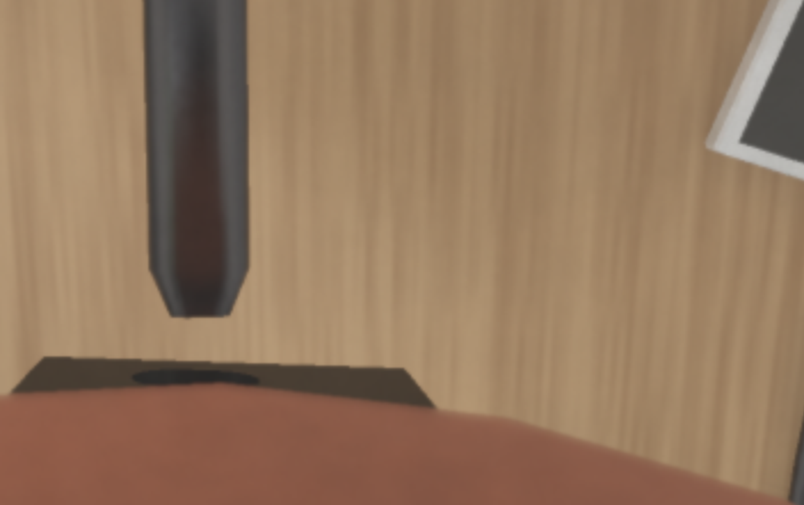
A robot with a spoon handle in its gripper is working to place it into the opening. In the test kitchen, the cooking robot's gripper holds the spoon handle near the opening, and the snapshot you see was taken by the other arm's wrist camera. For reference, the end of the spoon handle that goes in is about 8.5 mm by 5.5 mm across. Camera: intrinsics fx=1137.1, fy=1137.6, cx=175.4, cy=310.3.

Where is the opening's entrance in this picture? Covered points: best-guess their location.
[195, 378]
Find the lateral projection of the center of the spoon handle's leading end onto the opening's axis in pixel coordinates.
[198, 295]
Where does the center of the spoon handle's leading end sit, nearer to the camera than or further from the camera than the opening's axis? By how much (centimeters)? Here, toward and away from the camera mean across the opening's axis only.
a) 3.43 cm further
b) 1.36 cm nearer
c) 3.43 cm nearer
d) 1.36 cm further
b
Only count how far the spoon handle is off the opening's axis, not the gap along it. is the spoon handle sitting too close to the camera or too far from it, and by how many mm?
too close to the camera, 13.6 mm
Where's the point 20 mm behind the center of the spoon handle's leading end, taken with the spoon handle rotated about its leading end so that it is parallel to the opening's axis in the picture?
[206, 70]
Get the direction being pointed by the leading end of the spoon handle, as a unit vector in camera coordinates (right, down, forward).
[0.02, 0.99, 0.12]
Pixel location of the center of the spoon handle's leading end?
[200, 315]
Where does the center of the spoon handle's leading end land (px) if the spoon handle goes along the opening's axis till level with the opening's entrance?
[197, 410]
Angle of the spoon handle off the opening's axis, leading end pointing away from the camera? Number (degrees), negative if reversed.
-1
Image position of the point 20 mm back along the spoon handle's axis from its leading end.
[195, 70]
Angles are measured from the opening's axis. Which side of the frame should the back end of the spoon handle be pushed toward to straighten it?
Right
